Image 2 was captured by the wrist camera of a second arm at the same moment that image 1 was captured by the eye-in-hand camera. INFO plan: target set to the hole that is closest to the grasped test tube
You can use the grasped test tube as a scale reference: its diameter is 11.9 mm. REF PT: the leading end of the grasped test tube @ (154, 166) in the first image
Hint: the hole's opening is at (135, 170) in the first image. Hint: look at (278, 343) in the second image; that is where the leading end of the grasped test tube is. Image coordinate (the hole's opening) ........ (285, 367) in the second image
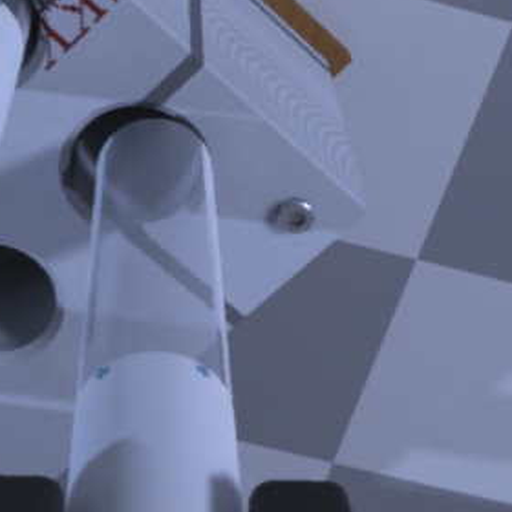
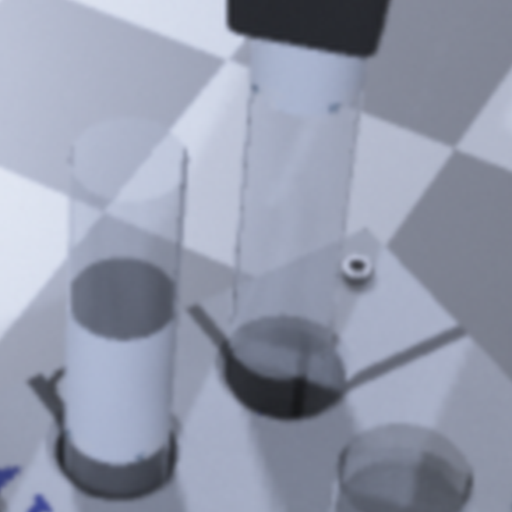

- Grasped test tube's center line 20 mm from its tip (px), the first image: (154, 267)
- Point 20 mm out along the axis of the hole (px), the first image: (129, 273)
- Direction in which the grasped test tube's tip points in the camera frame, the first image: [-0.01, -0.38, 0.93]
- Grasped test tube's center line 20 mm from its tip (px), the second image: (291, 222)
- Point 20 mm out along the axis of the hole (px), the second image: (299, 249)
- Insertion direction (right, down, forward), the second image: [0.05, 0.65, 0.76]
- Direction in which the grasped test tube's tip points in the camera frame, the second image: [0.06, 0.66, 0.75]
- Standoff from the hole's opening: 1.5 mm
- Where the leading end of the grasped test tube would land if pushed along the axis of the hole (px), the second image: (278, 352)
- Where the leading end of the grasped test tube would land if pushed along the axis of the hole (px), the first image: (154, 159)
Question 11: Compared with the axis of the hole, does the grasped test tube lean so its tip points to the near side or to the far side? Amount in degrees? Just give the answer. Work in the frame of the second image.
1 degree to the near side
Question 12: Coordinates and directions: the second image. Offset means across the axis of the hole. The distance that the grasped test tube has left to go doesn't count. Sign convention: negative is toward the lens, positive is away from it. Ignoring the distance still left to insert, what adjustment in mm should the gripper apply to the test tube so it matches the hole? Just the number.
-2.2
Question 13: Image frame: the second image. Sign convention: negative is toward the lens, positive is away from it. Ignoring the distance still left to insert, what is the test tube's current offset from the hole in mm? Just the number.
2.2
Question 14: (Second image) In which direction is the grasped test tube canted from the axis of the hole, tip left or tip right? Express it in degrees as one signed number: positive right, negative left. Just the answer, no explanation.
1
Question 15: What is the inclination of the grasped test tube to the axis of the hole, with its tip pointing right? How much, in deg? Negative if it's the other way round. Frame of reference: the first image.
-1
